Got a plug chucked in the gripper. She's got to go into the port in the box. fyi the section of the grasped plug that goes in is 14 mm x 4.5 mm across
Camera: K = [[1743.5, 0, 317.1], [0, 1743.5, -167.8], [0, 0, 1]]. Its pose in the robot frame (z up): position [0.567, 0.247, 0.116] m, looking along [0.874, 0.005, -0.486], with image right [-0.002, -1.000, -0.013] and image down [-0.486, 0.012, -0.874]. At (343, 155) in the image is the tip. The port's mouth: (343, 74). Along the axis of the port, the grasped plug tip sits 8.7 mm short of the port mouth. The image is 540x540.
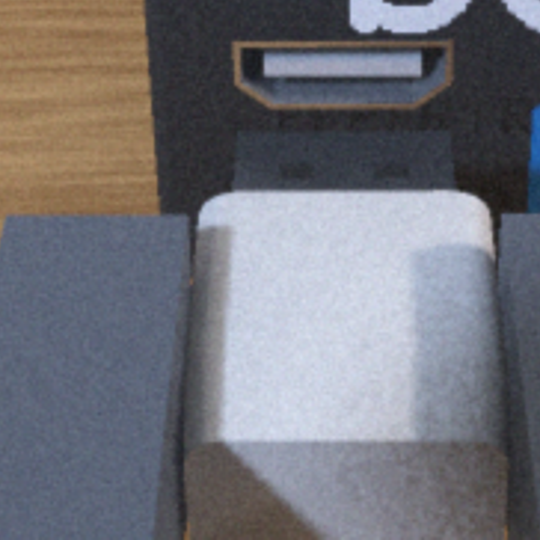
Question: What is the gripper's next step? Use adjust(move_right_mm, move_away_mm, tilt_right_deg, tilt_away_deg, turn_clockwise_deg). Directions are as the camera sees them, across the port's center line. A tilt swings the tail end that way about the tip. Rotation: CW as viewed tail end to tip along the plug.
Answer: adjust(0.0, -0.1, 0, 0, 0)
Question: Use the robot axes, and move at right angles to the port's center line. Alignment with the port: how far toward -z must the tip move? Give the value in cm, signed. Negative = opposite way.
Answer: -0.01
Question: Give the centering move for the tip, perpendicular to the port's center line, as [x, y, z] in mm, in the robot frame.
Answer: [0.0, 0.0, 0.1]
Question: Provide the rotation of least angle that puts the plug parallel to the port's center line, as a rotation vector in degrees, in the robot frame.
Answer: [0, 0, 0]
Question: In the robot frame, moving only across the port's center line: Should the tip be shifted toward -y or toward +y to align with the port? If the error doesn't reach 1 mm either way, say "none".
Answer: none
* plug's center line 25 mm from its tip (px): (345, 456)
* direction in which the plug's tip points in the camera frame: [0.01, -0.49, 0.87]
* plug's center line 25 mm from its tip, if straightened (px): (345, 455)
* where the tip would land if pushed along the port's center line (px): (343, 76)
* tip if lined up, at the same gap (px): (343, 154)
